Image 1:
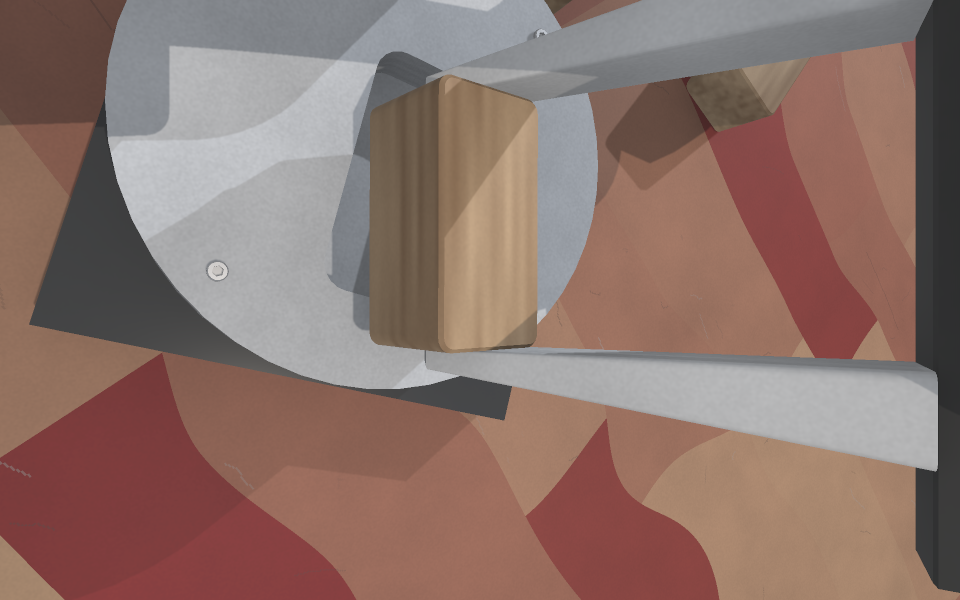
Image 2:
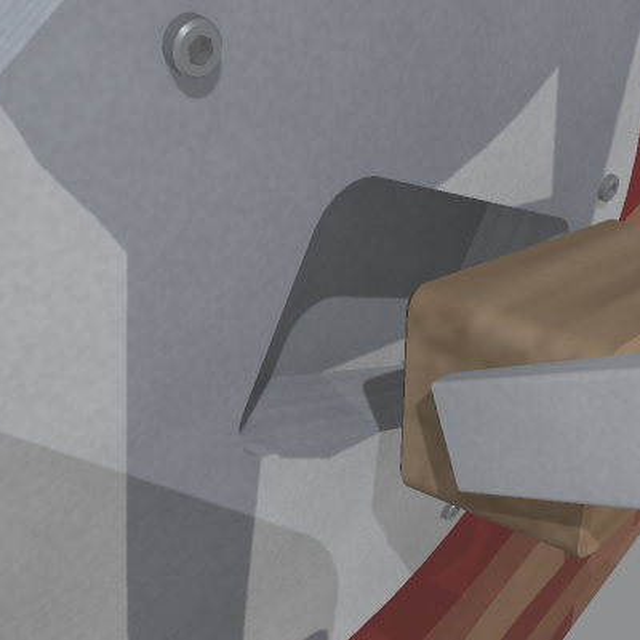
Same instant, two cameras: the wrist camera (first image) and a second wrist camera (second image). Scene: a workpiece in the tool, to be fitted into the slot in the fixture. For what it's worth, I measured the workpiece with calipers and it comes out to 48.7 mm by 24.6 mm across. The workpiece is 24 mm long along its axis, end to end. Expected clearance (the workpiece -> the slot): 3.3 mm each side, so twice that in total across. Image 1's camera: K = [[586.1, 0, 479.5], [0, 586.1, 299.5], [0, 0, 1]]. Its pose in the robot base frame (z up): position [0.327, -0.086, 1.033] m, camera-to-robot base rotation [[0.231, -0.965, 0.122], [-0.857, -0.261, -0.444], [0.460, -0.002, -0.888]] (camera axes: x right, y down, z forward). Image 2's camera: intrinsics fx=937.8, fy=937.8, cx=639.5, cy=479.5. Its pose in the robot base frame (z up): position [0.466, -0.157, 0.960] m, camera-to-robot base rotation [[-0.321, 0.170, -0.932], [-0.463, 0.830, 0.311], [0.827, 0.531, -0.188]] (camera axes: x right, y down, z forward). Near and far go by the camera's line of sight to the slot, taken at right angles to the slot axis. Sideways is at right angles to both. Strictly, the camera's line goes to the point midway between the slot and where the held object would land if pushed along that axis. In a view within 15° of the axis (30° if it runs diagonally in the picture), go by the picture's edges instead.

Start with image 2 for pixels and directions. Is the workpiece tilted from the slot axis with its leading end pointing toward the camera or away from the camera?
Away
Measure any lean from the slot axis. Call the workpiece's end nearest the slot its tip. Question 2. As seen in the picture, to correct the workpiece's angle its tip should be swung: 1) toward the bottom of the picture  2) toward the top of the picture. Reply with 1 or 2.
2
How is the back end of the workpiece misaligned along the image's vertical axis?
Tilted up
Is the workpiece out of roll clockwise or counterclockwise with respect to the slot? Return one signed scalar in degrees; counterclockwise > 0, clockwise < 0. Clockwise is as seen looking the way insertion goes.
15
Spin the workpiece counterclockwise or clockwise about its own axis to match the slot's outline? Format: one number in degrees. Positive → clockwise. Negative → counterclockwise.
15
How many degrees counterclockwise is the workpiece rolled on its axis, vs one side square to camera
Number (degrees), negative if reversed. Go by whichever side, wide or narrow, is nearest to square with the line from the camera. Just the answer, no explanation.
24
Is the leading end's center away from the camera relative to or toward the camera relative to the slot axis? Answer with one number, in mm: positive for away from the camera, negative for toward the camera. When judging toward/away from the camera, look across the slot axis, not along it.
10.7
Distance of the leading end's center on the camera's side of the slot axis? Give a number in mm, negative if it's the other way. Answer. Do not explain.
-10.7
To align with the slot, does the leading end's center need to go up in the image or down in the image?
Down
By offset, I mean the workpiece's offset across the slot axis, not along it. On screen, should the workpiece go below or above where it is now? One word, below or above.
below
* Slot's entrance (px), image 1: (417, 184)
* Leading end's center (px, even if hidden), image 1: (417, 230)
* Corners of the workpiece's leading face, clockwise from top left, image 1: (371, 109), (459, 130), (459, 337), (370, 341)
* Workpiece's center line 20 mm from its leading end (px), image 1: (478, 221)
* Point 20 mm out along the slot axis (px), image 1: (454, 166)
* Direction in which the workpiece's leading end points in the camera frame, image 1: [-0.66, 0.00, 0.75]
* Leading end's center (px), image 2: (517, 337)
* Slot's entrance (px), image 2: (434, 321)
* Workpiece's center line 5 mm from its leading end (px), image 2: (551, 348)
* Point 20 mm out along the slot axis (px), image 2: (569, 406)
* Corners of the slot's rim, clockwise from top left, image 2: (338, 167), (579, 222), (488, 409), (222, 465)
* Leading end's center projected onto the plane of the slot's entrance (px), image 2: (481, 314)
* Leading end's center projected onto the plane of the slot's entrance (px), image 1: (408, 232)
